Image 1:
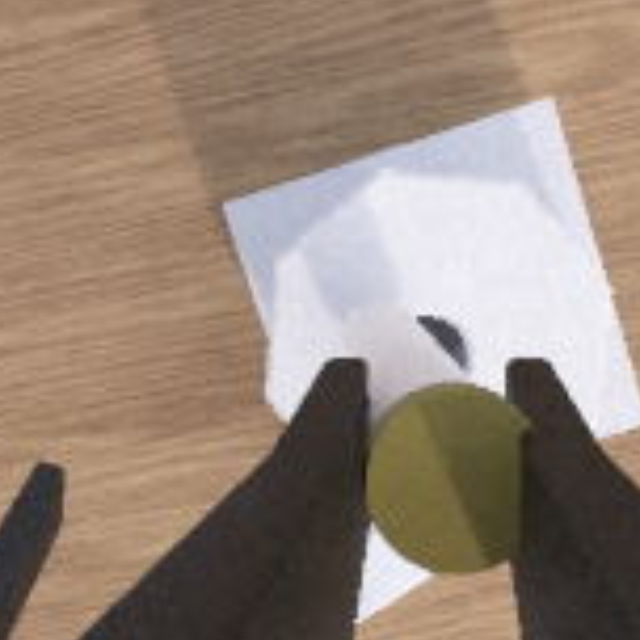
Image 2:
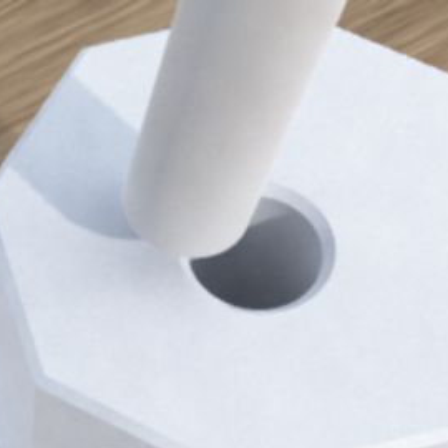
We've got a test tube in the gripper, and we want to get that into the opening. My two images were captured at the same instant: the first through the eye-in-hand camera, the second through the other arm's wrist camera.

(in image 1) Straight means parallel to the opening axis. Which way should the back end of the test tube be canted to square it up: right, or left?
It should be canted left.
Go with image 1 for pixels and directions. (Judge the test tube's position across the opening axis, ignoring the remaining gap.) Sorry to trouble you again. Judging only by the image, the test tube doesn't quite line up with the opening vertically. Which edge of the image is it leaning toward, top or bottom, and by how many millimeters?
Top, 4 mm
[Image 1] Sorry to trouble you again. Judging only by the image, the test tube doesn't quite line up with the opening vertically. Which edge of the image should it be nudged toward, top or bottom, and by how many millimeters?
Bottom, 4 mm
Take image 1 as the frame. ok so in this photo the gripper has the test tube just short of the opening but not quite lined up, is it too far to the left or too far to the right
too far to the left
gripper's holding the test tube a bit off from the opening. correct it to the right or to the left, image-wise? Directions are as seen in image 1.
to the right
